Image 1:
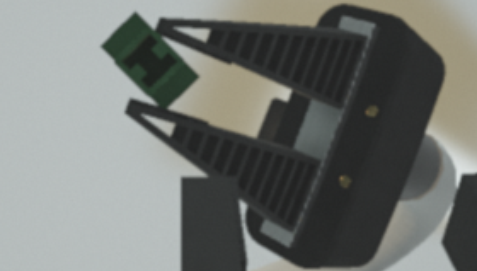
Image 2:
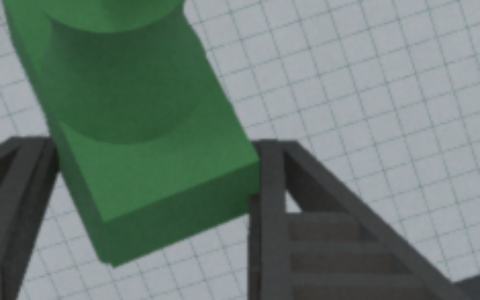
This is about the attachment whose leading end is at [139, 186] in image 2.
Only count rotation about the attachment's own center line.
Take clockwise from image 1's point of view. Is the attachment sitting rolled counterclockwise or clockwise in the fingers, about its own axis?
Clockwise
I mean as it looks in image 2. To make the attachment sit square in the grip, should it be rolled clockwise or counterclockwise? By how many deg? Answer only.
Clockwise, 25 deg
